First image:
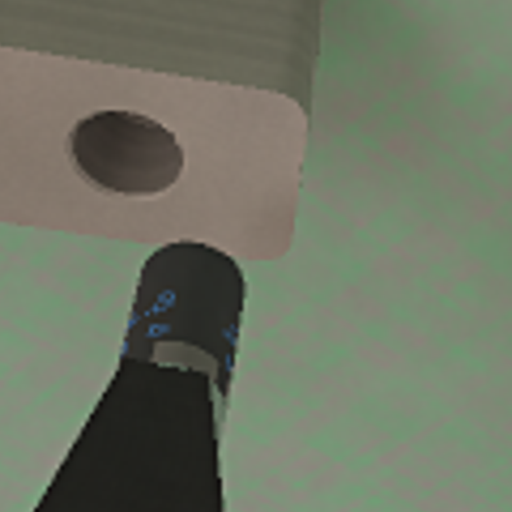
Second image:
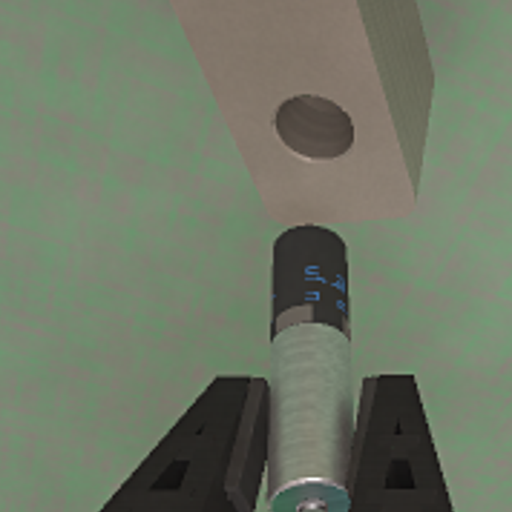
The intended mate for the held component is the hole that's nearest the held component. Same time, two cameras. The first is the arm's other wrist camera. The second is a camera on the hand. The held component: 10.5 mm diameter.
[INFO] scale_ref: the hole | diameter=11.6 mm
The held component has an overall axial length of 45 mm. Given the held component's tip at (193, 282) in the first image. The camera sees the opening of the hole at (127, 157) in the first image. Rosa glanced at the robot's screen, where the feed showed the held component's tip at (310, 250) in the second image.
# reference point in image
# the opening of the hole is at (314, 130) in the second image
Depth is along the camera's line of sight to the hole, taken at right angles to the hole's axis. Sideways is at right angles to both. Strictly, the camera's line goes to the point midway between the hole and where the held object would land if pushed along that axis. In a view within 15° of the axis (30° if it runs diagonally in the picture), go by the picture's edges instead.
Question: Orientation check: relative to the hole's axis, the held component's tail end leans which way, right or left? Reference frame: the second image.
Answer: Right
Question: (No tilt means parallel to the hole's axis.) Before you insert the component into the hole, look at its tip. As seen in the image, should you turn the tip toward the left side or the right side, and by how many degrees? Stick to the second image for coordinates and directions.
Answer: The right side, 9 degrees
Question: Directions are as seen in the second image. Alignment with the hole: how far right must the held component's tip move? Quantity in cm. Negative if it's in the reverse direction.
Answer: -0.36
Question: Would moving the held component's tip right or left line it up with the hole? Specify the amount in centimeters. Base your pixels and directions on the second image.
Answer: Left, 0.36 cm
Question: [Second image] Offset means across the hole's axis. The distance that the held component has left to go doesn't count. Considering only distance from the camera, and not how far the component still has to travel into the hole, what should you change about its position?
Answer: Move it closer to the camera
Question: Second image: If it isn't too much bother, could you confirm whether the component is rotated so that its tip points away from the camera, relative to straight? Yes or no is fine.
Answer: Yes
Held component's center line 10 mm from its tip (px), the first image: (181, 343)
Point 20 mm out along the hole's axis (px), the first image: (92, 292)
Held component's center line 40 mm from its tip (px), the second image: (312, 477)
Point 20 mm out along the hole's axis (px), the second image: (290, 222)
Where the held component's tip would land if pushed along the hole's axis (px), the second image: (327, 179)
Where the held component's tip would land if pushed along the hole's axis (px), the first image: (214, 177)
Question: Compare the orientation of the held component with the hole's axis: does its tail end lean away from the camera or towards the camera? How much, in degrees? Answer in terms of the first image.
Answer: Towards, 10°
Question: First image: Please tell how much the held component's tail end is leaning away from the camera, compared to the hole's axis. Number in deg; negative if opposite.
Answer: -10
